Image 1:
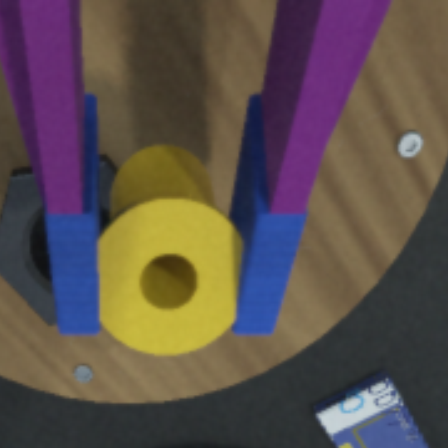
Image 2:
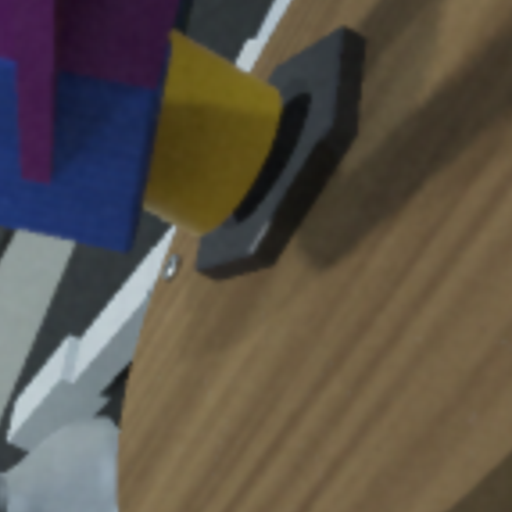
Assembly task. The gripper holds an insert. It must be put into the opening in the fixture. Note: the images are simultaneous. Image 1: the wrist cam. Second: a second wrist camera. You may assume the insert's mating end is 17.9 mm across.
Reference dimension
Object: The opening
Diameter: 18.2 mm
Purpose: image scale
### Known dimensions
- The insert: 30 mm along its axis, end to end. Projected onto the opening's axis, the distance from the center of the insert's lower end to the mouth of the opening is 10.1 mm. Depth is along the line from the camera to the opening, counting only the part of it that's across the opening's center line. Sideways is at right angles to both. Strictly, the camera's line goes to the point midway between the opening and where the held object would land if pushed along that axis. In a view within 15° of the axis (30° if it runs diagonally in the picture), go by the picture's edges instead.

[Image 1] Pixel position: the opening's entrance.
[74, 251]

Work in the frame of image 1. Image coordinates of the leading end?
[161, 200]

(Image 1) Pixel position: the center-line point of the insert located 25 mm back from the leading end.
[167, 267]

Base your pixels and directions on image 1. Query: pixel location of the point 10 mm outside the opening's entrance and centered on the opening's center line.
[71, 278]

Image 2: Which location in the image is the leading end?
[231, 162]

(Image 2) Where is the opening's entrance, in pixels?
[262, 154]

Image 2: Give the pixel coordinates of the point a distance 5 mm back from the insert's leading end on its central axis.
[195, 142]

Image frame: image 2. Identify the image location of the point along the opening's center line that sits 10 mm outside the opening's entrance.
[198, 119]

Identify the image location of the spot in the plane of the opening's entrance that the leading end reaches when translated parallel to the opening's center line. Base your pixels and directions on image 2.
[304, 200]

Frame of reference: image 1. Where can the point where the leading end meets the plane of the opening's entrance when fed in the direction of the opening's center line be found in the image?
[161, 175]

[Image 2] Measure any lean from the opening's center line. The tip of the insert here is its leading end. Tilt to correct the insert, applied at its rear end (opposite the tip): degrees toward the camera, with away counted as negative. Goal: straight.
-3°

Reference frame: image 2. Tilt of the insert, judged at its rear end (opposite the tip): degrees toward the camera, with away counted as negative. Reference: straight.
3°

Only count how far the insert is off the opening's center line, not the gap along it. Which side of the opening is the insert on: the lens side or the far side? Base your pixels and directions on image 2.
the lens side

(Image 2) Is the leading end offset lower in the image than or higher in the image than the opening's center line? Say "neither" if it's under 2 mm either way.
lower

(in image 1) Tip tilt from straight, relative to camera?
3° away from the camera.

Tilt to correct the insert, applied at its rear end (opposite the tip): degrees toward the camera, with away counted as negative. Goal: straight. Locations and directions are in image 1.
-3°

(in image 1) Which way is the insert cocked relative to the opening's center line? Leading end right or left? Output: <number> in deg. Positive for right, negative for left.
-1
